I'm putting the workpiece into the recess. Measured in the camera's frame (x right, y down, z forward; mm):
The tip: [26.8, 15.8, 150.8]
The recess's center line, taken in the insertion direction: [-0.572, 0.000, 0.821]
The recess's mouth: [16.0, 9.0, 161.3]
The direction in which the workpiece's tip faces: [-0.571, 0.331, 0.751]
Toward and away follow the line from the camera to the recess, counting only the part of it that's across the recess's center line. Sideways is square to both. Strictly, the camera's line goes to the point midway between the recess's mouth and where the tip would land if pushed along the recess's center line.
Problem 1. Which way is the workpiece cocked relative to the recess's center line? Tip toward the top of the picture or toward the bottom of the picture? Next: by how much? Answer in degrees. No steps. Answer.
19 degrees down
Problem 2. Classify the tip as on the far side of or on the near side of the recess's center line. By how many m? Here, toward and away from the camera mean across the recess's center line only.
0.0036 m to the far side
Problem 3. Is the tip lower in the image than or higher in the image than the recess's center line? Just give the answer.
Lower
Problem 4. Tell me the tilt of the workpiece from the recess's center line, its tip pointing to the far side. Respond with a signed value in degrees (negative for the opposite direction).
0
